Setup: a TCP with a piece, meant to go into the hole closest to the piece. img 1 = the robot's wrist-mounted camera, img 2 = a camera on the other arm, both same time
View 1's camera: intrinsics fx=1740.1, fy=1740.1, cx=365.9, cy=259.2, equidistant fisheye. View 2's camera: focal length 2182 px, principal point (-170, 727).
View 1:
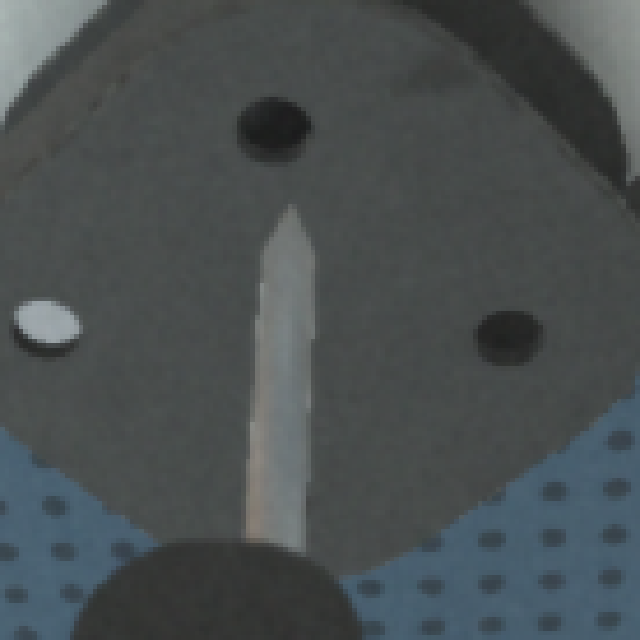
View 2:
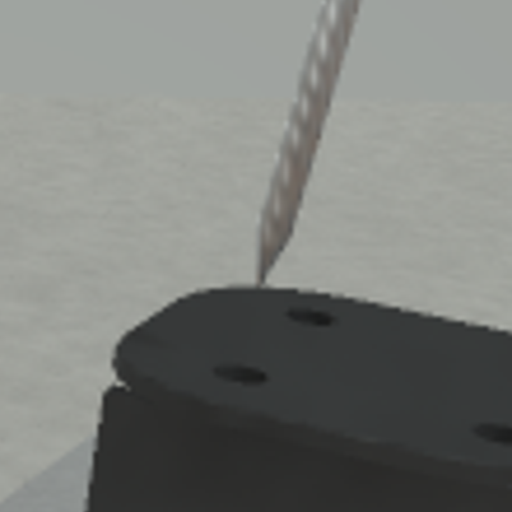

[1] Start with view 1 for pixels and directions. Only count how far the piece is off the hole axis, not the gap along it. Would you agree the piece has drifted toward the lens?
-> No
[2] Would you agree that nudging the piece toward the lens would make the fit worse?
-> No
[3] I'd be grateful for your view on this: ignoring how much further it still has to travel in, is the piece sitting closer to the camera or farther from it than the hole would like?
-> farther
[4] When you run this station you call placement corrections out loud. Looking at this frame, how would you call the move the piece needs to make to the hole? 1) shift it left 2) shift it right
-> 1
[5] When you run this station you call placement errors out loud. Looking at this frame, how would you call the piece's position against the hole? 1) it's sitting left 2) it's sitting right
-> 2
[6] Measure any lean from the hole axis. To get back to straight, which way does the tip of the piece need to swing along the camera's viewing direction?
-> Away from the camera
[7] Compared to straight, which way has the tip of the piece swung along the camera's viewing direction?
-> Toward the camera
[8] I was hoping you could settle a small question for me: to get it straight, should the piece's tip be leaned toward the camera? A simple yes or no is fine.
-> No
